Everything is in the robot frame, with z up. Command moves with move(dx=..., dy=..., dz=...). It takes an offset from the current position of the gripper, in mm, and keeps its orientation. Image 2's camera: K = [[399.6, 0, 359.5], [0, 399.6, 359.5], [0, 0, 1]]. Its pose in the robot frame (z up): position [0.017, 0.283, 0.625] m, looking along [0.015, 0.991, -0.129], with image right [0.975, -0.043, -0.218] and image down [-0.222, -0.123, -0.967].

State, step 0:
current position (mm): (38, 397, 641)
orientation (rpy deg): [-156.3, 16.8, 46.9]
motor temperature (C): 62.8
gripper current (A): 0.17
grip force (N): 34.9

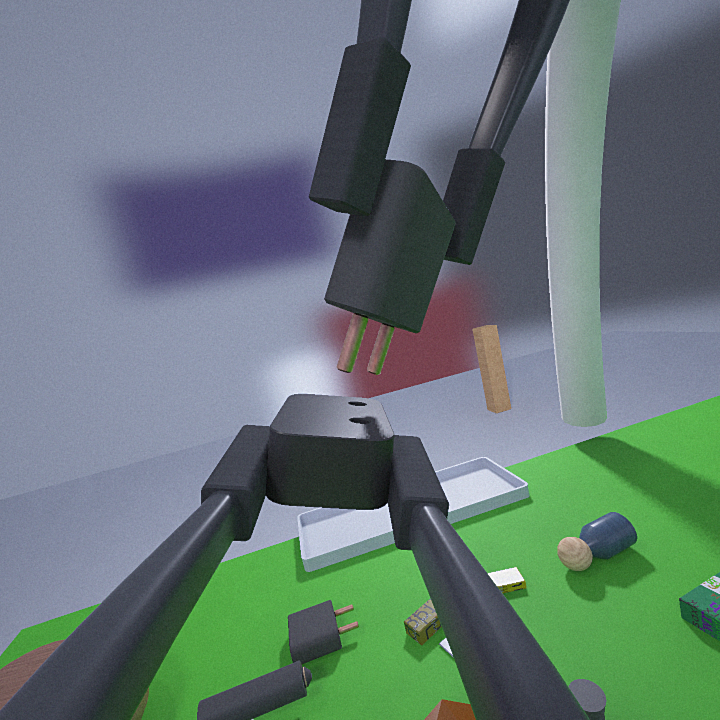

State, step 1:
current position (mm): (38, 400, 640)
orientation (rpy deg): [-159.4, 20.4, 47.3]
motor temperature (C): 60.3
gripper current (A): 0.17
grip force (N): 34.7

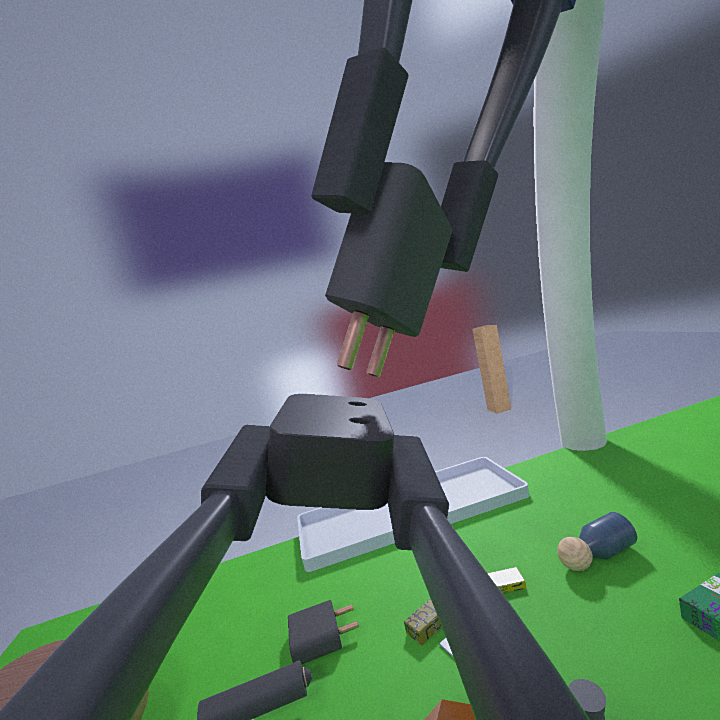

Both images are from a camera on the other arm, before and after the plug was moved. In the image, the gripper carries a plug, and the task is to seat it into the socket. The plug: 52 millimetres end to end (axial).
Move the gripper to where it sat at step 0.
move(dx=0, dy=-3, dz=1)

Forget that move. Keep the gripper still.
move(dx=0, dy=0, dz=0)

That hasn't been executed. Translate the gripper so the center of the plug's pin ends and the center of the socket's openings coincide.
move(dx=-3, dy=-2, dz=-11)
